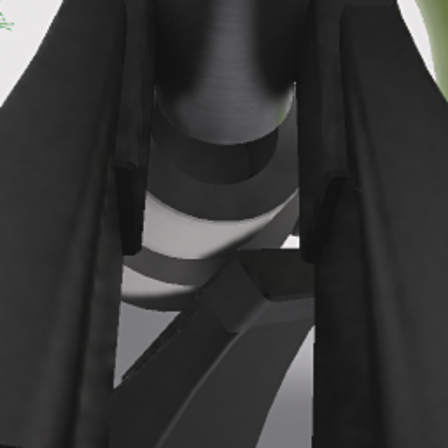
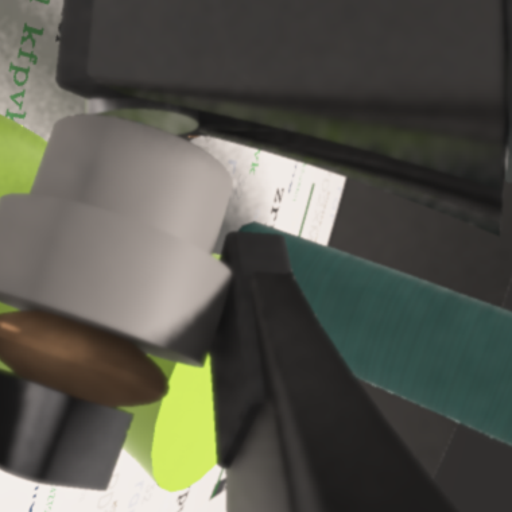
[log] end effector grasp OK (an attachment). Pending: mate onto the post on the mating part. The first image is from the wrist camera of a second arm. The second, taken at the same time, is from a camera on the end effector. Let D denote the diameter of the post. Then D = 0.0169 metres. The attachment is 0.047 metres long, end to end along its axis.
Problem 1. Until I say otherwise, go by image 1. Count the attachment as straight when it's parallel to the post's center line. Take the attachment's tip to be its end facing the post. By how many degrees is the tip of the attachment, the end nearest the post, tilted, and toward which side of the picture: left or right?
14.7° to the right

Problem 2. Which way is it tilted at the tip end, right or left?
right

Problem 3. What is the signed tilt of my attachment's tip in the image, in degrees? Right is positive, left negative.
14.7°

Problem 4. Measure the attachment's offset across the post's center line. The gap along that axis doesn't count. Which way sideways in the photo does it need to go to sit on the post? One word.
right

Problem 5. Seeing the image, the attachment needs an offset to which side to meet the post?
The right

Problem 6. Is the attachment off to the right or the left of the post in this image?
The left

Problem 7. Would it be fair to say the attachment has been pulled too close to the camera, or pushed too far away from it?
pulled

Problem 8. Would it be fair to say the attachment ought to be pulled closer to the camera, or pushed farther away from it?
pushed

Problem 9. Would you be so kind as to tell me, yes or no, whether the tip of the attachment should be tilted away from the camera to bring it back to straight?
Yes

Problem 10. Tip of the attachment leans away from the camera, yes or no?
No
